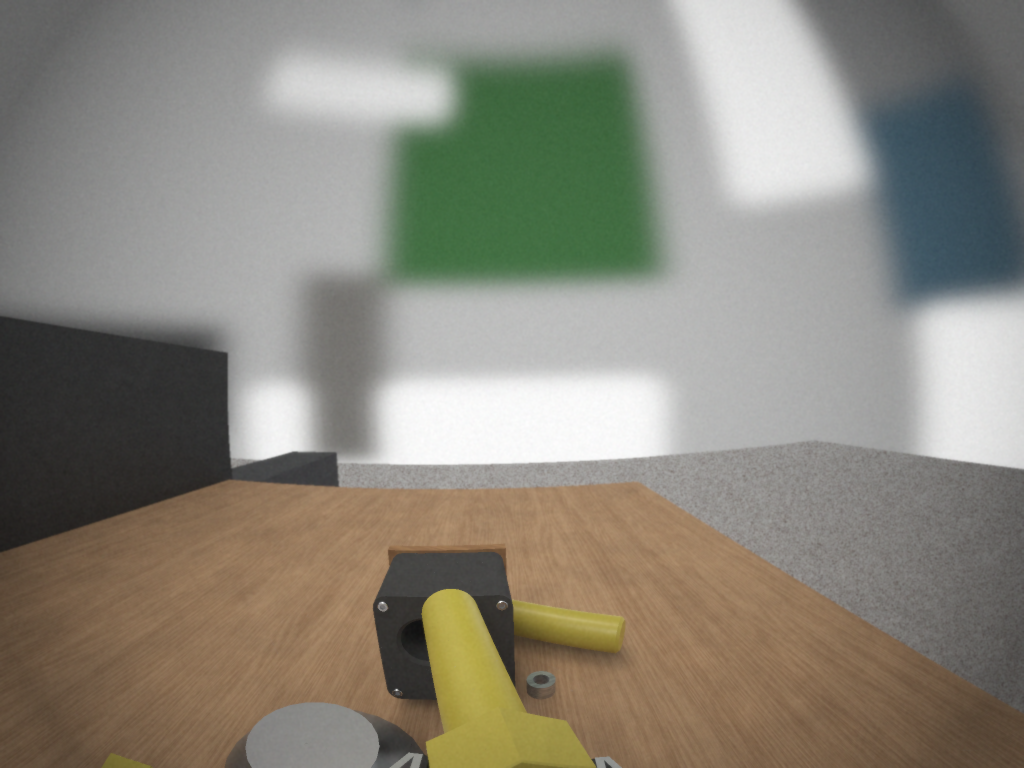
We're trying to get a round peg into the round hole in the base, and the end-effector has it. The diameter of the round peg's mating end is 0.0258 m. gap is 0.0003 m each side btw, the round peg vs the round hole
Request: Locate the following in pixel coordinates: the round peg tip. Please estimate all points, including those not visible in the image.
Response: [449, 611]
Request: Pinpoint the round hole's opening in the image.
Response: [426, 643]
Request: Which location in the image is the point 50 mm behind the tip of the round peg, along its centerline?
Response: [469, 675]
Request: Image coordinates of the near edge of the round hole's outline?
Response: [428, 622]
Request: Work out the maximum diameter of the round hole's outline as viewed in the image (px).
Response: 53 px
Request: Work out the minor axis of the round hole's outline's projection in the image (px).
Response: 41 px
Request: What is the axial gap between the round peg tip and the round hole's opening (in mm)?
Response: 8 mm
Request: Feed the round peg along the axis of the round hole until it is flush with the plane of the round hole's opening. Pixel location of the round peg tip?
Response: [449, 603]
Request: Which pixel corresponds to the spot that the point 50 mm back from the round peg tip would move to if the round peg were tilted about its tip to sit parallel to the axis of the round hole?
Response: [445, 676]
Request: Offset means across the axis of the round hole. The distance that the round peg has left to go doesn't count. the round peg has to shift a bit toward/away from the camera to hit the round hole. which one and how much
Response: away, 26 mm
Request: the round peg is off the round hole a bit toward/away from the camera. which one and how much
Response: toward, 26 mm
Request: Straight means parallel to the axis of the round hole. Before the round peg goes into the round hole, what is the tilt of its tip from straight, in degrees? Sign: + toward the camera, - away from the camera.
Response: -2°
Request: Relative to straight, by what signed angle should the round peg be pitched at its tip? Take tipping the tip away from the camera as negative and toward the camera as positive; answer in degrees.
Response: +2°
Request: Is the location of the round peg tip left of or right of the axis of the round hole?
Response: right
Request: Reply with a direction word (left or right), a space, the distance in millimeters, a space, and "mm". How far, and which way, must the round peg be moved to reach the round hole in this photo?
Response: left 9 mm
